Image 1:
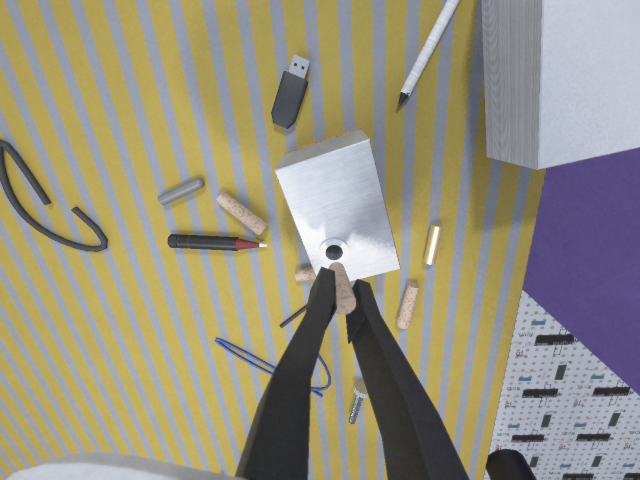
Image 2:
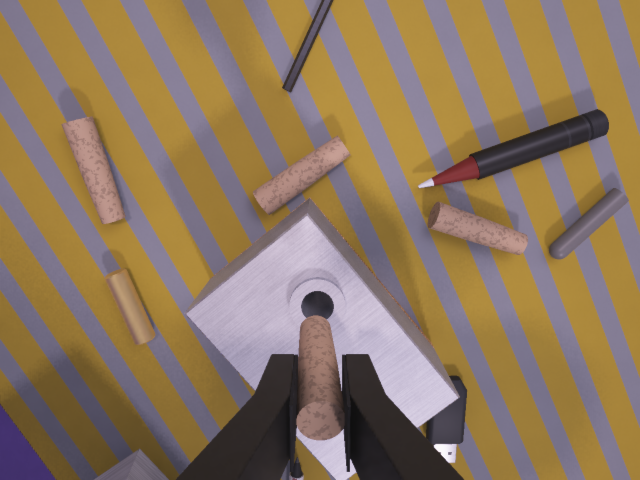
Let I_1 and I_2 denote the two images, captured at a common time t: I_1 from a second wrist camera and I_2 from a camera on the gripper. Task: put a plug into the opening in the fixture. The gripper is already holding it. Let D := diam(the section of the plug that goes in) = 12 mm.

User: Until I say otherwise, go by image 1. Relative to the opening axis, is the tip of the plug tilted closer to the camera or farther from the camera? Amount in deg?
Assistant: 11.4 degrees farther
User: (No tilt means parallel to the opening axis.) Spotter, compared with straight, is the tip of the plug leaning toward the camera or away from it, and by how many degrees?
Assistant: Away from the camera, 11.4°
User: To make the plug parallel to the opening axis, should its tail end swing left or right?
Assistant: Left
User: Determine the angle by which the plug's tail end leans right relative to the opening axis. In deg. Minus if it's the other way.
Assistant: 2.7
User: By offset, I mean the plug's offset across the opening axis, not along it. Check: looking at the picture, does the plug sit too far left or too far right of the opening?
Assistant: Too far right
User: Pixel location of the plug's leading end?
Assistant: (336, 269)
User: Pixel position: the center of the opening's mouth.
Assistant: (334, 252)
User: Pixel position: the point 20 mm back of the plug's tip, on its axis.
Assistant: (338, 282)
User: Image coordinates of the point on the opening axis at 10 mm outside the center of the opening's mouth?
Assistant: (334, 260)
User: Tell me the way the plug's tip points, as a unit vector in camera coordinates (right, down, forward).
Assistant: [-0.02, -0.27, 0.96]
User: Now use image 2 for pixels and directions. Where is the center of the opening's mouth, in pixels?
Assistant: (317, 306)
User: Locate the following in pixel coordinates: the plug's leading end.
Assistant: (315, 328)
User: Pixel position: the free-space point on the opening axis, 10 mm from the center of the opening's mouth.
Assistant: (317, 315)
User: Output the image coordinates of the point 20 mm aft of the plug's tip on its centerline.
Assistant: (317, 364)
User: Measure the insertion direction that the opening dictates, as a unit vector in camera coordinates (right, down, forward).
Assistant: [0.00, -0.19, 0.98]
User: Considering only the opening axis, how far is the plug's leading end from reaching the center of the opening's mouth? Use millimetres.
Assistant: 22.0 mm
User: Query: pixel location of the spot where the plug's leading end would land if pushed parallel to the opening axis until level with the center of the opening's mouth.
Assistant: (315, 308)
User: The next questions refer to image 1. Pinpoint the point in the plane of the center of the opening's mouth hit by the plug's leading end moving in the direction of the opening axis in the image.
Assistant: (335, 252)
